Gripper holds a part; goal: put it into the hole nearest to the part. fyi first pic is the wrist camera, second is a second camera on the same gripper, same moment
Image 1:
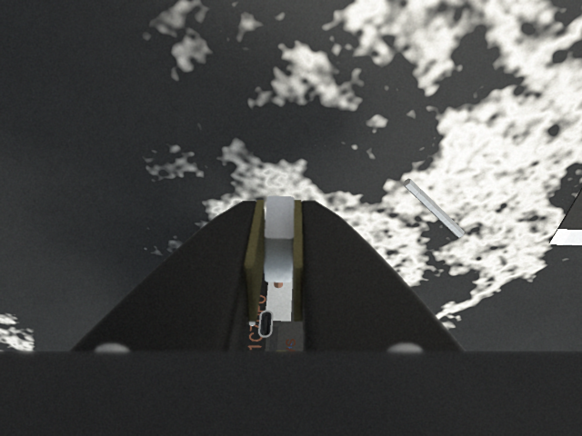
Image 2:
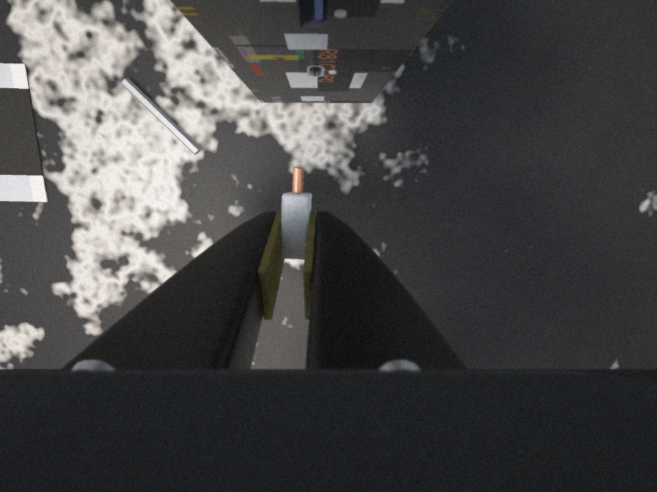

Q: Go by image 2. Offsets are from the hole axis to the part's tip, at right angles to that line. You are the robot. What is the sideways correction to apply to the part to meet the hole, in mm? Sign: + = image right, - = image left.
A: +5.0 mm
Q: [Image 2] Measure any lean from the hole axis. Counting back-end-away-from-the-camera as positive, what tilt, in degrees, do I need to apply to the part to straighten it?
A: 2 degrees
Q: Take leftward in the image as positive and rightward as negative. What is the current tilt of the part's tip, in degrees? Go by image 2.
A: -3°
